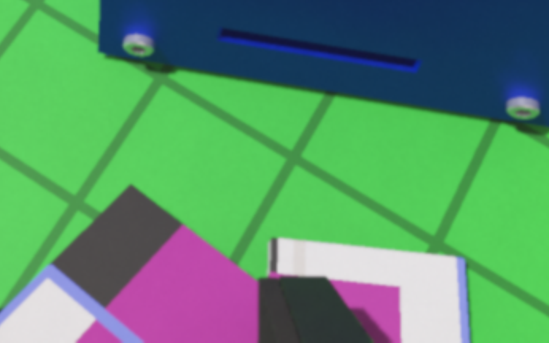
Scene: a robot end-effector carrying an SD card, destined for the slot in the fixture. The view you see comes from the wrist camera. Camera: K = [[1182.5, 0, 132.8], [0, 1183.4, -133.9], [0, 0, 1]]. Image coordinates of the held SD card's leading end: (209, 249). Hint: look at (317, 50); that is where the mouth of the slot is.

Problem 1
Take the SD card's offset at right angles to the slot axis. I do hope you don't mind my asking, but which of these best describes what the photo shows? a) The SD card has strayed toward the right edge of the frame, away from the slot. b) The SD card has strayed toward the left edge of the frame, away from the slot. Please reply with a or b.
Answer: b
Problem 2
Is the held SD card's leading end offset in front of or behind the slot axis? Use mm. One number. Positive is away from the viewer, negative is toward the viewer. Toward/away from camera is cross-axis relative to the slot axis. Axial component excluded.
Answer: 2.0
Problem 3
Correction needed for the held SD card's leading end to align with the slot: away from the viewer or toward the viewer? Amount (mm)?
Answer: Toward, 2.0 mm
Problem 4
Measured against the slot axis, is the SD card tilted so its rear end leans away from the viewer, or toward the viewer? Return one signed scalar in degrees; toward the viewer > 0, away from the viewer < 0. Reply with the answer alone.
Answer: 20
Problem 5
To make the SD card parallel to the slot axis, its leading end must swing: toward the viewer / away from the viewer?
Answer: Toward
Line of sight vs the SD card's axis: 60°
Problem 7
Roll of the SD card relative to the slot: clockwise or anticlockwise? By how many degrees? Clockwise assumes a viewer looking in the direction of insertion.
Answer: Anticlockwise, 2°
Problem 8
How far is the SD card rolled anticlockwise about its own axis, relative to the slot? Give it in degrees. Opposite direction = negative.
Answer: 2
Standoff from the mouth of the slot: 26.1 mm
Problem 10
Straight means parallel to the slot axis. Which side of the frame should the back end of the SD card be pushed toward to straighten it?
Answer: Right
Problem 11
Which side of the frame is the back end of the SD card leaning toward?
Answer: Left
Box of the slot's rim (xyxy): [219, 29, 418, 70]
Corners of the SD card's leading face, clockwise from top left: (131, 182), (297, 310), (293, 319), (129, 192)
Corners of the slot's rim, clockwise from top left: (221, 29), (418, 61), (413, 70), (219, 39)
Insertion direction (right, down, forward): [0.16, -0.82, 0.56]
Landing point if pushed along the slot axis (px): (234, 47)
